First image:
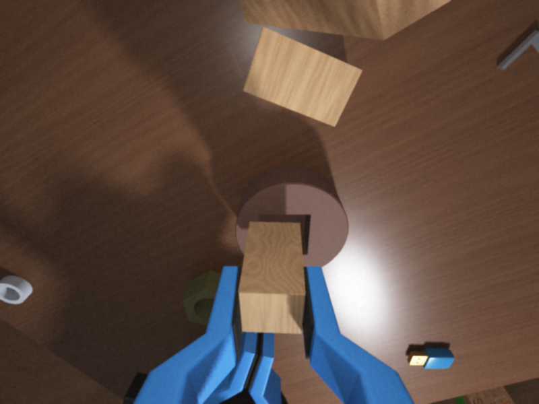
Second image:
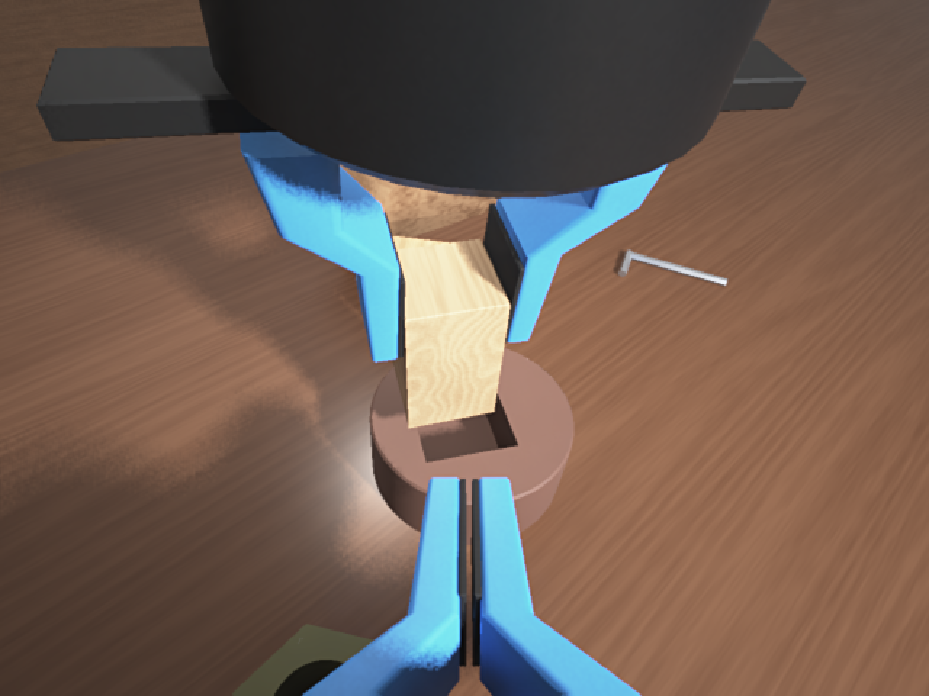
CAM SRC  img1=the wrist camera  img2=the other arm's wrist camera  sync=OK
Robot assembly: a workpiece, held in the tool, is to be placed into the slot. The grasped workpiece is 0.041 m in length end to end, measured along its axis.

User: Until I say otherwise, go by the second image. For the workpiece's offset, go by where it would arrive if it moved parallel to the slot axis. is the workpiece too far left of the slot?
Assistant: yes
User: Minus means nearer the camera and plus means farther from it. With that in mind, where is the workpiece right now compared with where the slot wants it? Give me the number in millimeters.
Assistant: +2 mm
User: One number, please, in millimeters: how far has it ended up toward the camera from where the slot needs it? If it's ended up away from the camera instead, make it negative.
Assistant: -2 mm
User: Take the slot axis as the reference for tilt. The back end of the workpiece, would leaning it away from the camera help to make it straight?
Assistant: Yes
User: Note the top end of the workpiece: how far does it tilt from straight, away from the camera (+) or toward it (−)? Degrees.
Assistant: -3.8°
